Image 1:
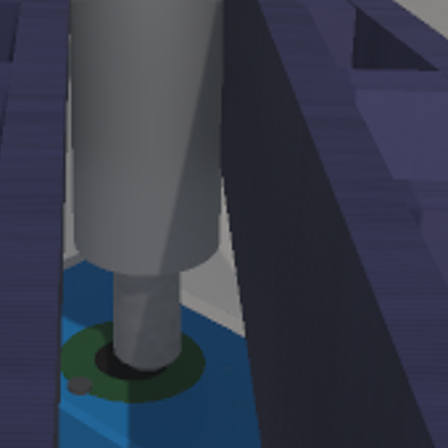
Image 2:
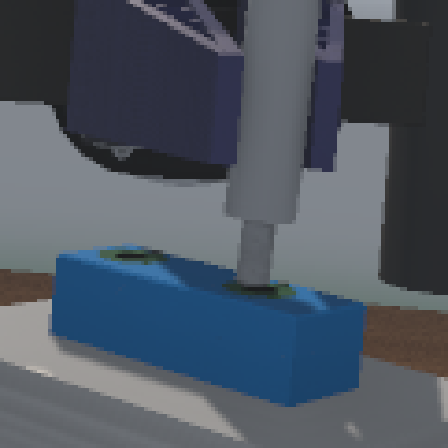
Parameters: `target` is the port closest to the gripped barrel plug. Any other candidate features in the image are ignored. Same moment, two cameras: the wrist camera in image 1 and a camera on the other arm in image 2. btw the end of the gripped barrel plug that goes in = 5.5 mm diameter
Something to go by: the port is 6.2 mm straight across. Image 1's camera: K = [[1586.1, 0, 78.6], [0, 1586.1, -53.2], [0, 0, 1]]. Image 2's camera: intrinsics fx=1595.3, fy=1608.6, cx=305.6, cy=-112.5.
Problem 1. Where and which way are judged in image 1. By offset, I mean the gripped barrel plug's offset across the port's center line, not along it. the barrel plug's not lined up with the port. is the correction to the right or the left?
to the left
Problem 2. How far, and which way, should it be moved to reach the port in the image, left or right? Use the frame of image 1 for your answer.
1.3 mm left
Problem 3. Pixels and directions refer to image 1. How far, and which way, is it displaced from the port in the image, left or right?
1.3 mm right
